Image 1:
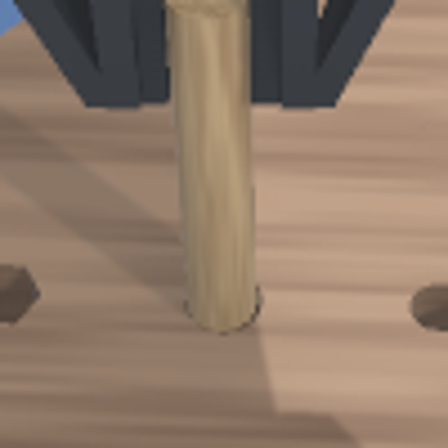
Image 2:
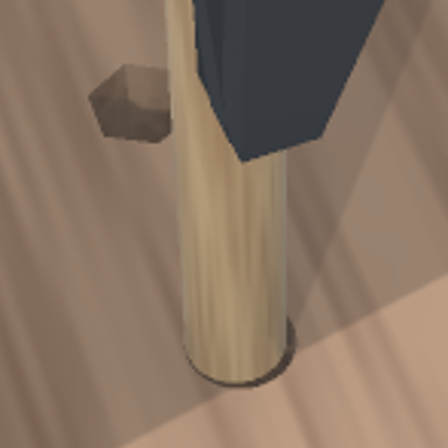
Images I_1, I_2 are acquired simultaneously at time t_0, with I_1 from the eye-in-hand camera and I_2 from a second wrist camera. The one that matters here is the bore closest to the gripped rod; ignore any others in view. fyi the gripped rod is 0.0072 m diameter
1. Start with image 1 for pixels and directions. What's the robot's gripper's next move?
It's lined up and straight, so push it straight in.
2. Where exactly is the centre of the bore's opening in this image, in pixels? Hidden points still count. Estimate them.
[223, 300]
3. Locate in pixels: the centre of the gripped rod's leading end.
[222, 302]
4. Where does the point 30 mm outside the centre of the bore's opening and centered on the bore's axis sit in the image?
[215, 113]
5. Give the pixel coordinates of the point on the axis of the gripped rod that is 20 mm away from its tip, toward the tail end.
[216, 182]
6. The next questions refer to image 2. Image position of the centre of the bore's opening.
[240, 341]
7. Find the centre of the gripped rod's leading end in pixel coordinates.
[235, 340]
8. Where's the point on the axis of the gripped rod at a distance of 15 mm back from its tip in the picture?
[231, 211]
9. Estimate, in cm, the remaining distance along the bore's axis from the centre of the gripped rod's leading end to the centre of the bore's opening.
0.02 cm
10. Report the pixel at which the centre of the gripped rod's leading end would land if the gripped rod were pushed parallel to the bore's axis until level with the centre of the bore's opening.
[235, 341]
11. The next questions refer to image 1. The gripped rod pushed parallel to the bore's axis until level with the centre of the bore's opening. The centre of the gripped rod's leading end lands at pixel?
[222, 303]
